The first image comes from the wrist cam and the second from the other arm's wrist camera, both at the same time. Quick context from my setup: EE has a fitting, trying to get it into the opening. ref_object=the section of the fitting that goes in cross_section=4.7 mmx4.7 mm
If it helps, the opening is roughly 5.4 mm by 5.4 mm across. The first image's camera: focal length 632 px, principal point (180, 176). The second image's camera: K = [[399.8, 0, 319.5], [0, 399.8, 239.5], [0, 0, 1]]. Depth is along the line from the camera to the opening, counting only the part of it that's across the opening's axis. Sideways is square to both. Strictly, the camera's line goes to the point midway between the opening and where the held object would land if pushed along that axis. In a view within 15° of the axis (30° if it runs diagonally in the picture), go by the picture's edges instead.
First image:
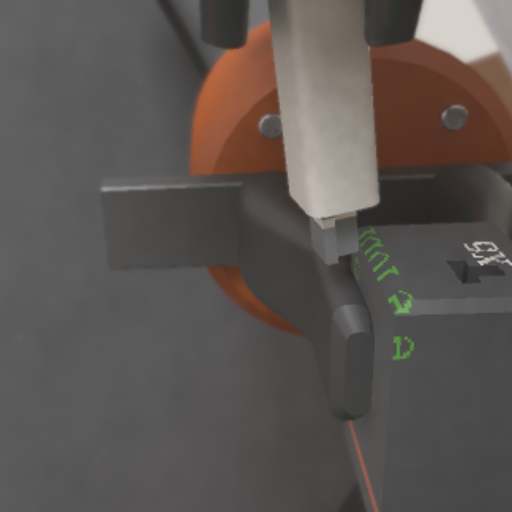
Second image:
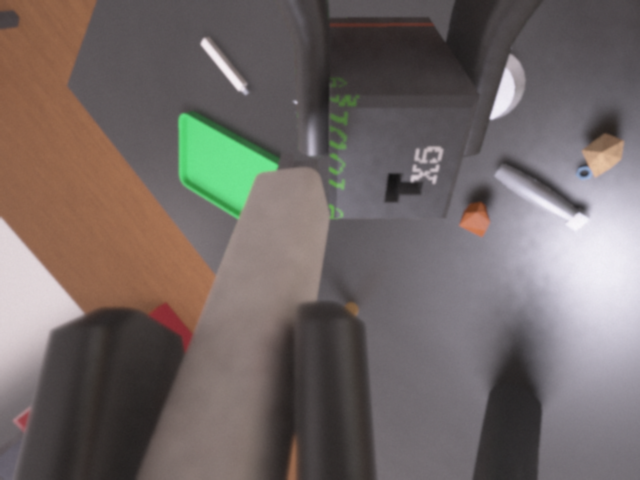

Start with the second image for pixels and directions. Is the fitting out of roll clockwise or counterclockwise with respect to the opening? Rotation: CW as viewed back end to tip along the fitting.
counterclockwise

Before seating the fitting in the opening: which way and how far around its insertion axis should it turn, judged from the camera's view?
clockwise 12°

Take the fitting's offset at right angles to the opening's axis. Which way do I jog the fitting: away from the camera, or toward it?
away

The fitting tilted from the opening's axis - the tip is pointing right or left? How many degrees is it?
right, 6 deg

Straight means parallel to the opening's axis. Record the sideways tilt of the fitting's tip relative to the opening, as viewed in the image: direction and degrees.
Right, 6°

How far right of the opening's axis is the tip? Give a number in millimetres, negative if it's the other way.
-14.4

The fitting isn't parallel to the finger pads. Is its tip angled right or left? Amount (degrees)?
right, 8 deg

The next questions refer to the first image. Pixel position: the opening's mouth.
(477, 270)

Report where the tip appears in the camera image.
(337, 253)

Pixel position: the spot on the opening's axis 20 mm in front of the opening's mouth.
(498, 101)

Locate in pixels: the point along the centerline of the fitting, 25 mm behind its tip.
(319, 52)

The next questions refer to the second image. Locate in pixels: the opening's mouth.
(404, 188)

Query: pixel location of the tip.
(302, 165)

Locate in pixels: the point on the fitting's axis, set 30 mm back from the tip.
(251, 357)

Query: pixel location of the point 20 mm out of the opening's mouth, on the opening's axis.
(429, 293)

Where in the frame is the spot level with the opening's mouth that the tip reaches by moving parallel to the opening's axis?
(302, 163)

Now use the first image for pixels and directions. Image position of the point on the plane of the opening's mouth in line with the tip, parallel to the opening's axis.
(337, 256)
